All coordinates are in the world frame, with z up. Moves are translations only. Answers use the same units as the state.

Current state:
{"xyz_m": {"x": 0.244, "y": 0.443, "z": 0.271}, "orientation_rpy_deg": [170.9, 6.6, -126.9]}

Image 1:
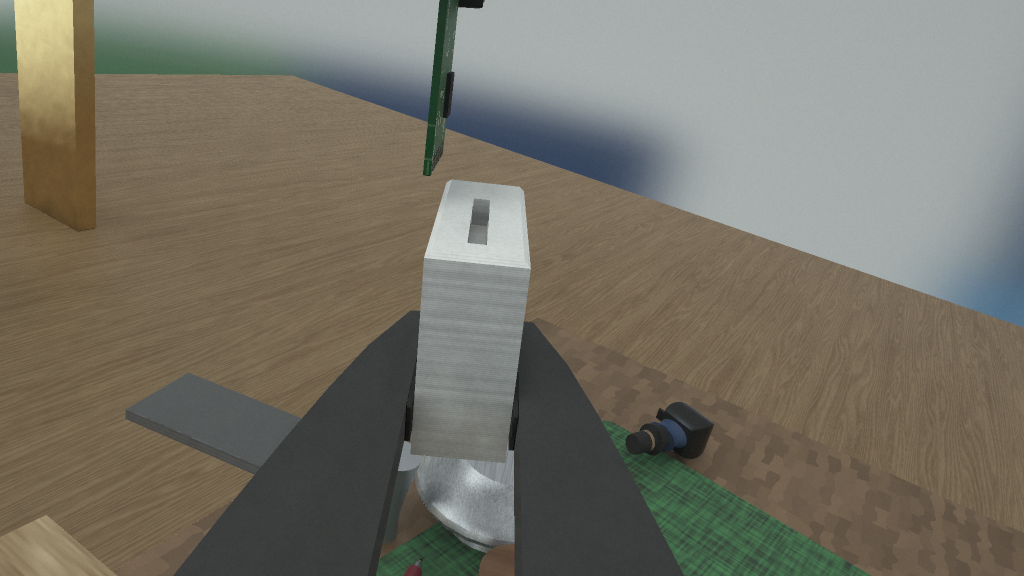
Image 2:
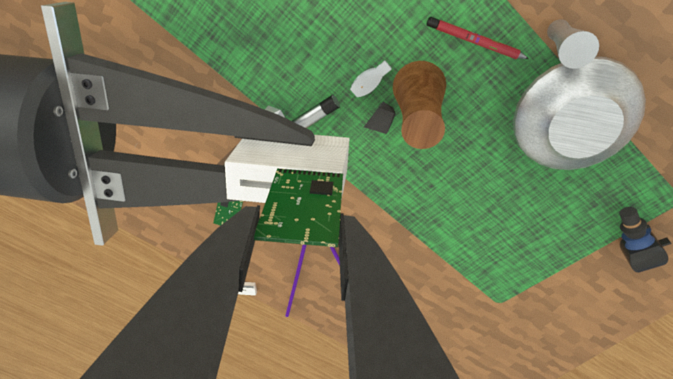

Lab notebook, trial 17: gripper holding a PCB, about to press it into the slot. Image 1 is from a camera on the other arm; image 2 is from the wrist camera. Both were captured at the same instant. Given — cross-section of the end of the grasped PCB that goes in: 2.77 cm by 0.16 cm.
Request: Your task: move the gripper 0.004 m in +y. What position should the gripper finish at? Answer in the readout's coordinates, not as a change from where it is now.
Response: {"x": 0.244, "y": 0.447, "z": 0.271}
